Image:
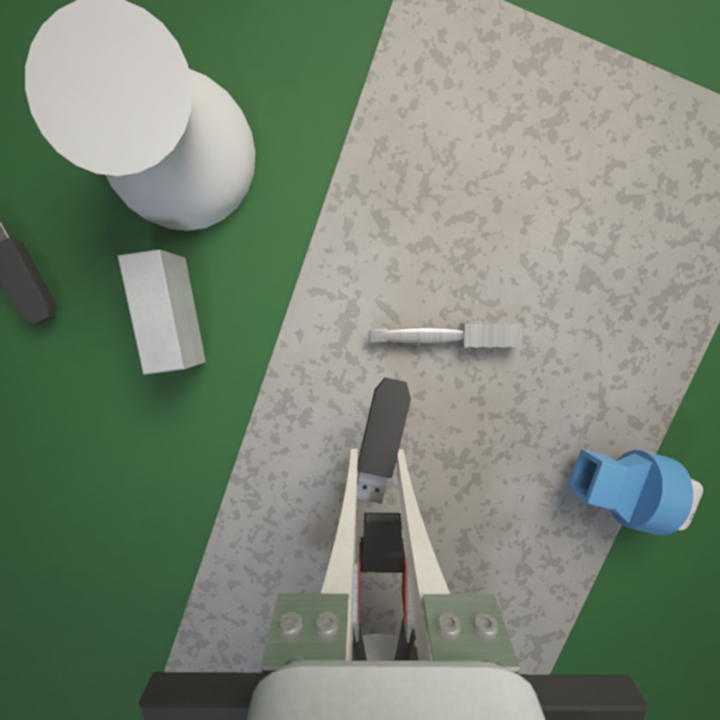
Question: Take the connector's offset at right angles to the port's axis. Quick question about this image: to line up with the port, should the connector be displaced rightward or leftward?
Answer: It should be displaced rightward.
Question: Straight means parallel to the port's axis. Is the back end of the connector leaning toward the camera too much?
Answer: No
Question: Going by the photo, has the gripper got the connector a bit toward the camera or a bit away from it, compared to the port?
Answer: A bit away from the camera, 9 mm.
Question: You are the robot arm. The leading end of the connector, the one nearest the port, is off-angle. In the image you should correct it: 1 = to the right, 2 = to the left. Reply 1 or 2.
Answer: 1
